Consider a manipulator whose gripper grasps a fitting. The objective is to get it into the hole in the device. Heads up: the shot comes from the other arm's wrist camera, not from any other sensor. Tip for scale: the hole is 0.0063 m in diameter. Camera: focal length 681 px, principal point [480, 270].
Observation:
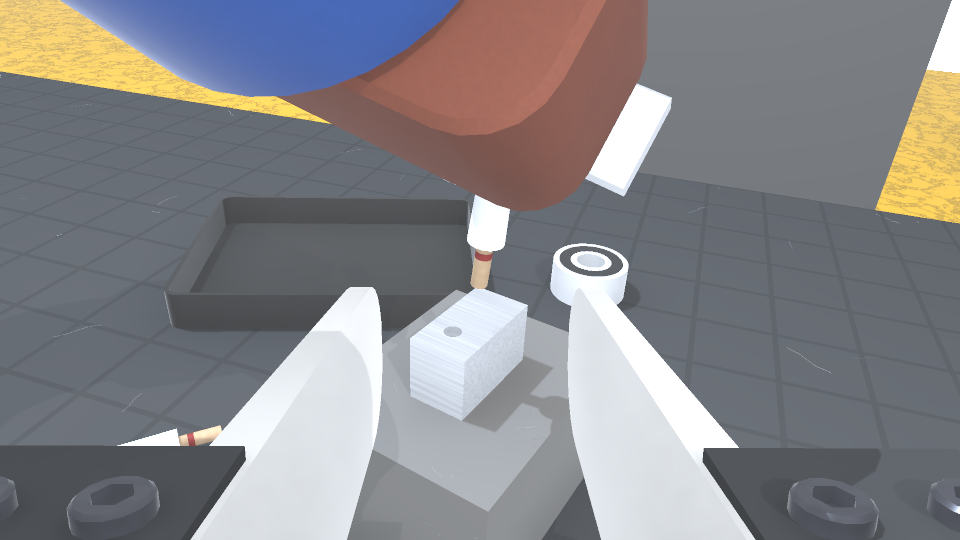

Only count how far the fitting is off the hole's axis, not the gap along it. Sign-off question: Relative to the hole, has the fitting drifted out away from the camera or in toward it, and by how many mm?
Out away from the camera, 3.7 mm
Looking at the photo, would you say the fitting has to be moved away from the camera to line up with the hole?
No
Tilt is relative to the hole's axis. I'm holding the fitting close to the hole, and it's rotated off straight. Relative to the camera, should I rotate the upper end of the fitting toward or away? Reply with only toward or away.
away
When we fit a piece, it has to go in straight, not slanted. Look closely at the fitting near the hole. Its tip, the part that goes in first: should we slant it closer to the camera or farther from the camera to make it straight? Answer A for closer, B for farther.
A
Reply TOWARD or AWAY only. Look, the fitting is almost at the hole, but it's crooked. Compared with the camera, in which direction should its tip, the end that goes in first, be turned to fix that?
TOWARD
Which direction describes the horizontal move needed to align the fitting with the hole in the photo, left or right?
Left
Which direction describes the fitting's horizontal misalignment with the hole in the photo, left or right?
Right
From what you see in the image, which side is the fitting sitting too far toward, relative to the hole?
The right
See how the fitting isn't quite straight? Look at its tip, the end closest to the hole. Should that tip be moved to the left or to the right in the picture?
Right
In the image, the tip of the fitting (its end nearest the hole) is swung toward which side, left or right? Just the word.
left
